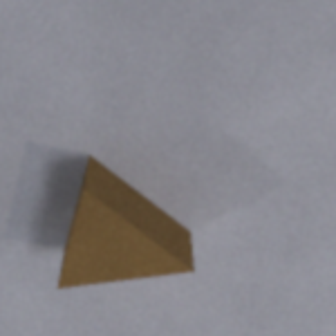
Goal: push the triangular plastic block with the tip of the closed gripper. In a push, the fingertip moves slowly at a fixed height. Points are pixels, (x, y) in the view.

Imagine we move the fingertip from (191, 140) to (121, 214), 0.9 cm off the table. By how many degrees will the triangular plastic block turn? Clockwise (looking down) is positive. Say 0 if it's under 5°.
0
